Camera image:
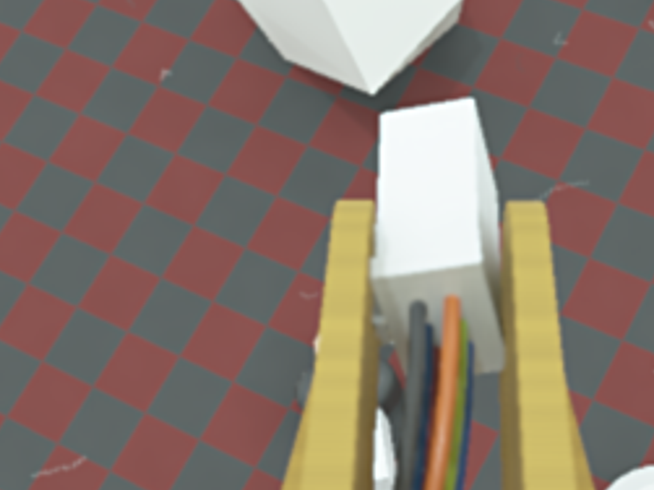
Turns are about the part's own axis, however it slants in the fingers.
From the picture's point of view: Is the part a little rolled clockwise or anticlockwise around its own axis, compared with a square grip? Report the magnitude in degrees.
12° anticlockwise
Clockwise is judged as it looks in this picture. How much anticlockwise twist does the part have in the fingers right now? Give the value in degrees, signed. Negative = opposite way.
+12
